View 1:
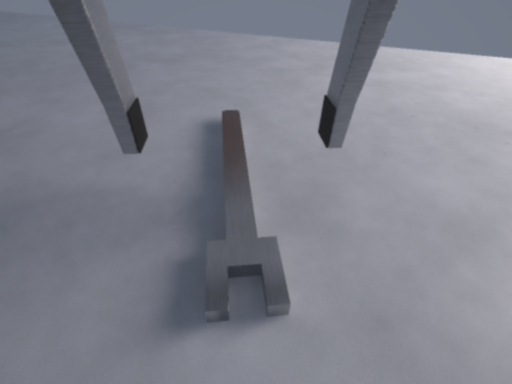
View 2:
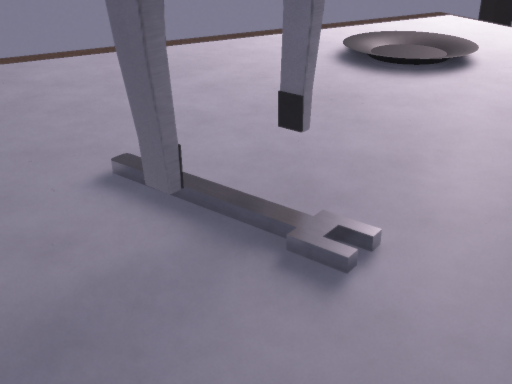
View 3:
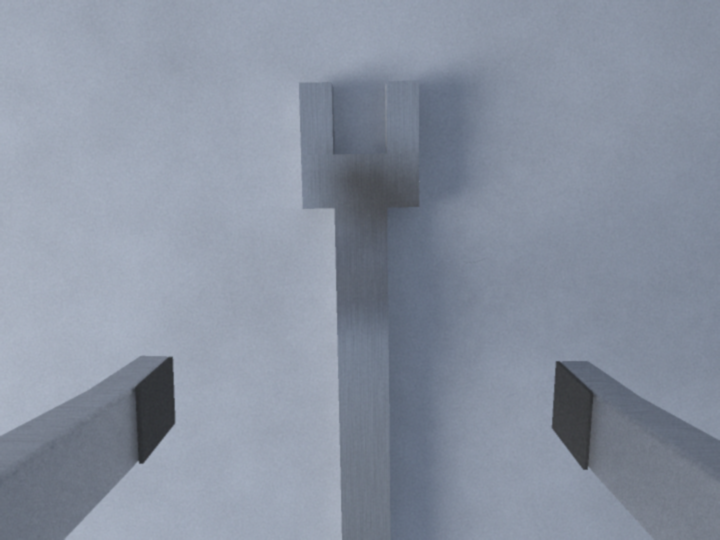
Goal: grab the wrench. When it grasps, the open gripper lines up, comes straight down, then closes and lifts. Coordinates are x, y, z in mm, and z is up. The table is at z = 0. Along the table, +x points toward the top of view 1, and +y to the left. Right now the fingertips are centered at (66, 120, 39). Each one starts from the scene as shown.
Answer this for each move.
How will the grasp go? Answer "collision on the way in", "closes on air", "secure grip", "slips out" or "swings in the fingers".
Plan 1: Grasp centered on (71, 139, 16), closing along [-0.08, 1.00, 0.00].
closes on air
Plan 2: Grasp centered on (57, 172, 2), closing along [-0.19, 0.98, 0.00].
collision on the way in
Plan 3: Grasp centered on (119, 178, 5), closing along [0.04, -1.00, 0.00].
collision on the way in
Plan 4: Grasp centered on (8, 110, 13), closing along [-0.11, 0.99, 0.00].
closes on air
